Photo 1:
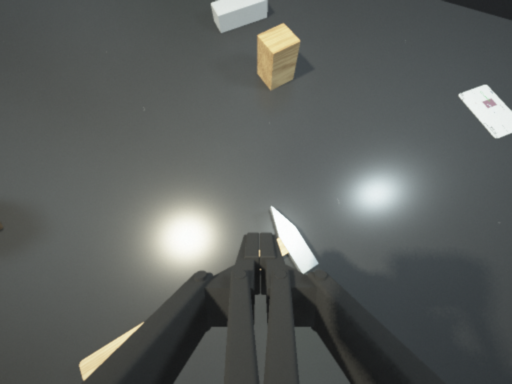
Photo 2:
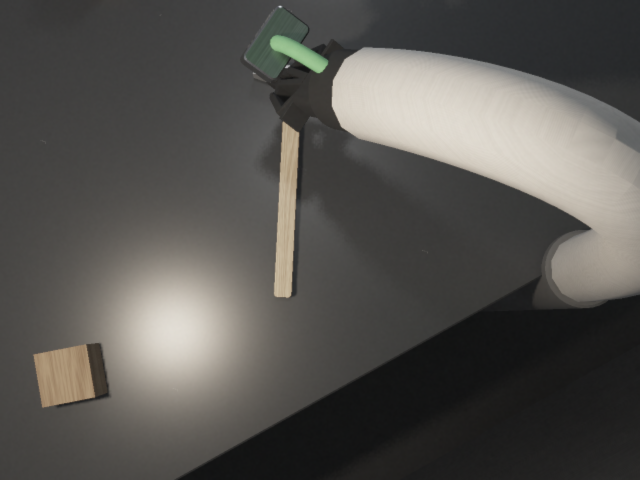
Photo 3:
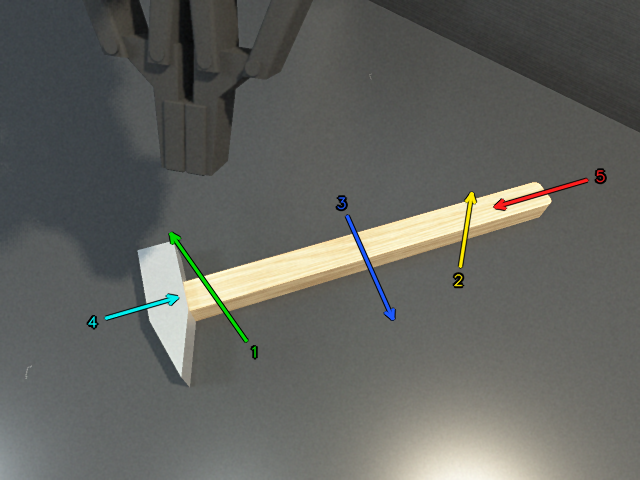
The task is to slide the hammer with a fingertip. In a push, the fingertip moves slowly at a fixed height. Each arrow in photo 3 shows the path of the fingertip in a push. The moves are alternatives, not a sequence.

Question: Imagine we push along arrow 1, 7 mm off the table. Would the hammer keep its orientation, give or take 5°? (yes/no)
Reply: no

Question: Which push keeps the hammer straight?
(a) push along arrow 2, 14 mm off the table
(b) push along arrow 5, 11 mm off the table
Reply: (b)
